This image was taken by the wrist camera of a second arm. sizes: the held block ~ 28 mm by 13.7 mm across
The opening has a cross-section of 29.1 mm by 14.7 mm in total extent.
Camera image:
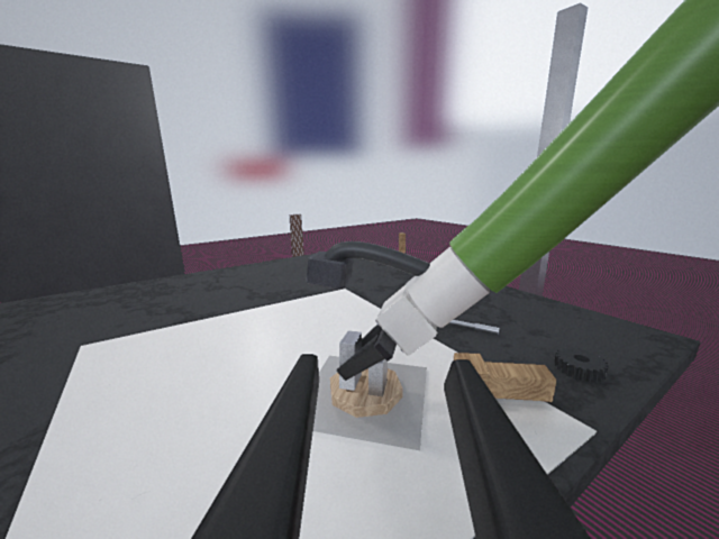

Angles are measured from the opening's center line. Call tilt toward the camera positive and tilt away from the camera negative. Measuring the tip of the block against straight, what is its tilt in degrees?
+4°
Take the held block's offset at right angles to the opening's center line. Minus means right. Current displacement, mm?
5 mm
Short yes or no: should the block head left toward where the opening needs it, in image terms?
No
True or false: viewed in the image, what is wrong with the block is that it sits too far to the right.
False
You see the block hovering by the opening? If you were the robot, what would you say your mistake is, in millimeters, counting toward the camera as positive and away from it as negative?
+21 mm
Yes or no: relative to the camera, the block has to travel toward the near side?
No
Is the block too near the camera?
Yes
